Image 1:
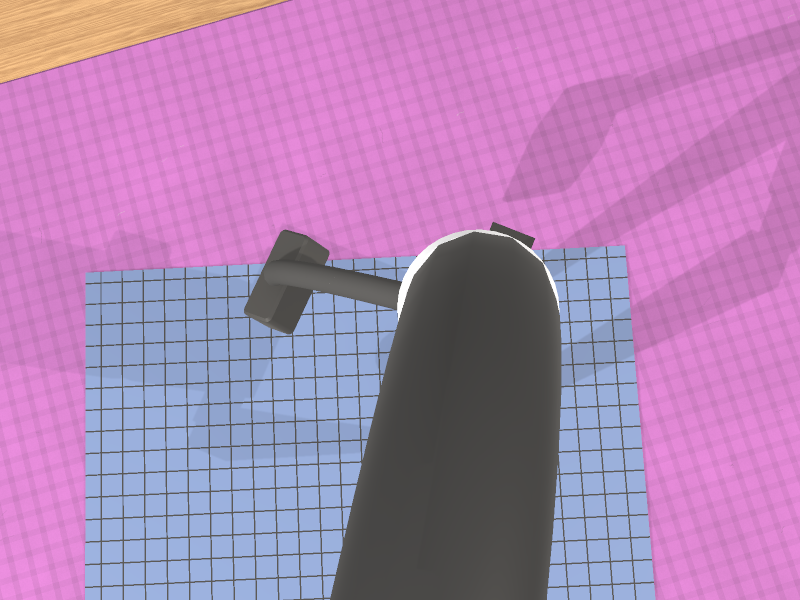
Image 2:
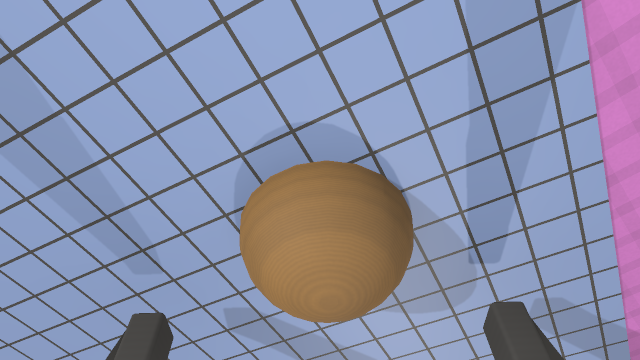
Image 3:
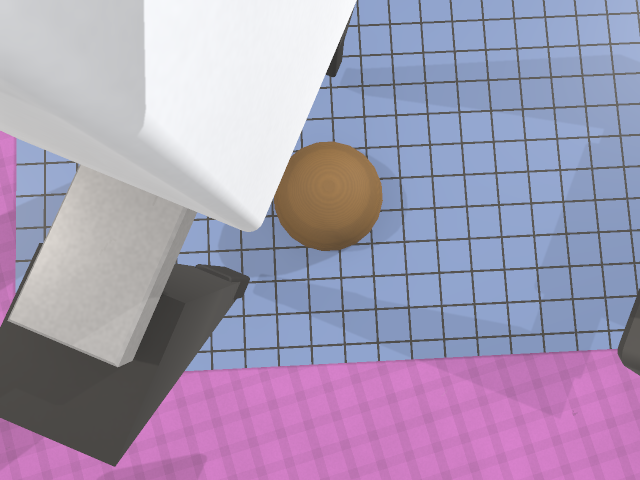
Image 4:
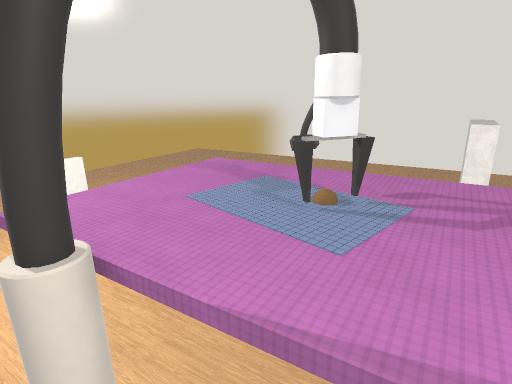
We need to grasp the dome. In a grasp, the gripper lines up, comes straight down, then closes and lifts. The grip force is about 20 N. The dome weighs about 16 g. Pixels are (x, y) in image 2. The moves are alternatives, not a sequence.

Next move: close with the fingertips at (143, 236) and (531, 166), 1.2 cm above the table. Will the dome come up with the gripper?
No

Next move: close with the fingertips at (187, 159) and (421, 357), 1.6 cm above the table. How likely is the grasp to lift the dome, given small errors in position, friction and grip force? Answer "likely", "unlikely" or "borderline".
unlikely

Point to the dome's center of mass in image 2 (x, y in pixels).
(327, 255)
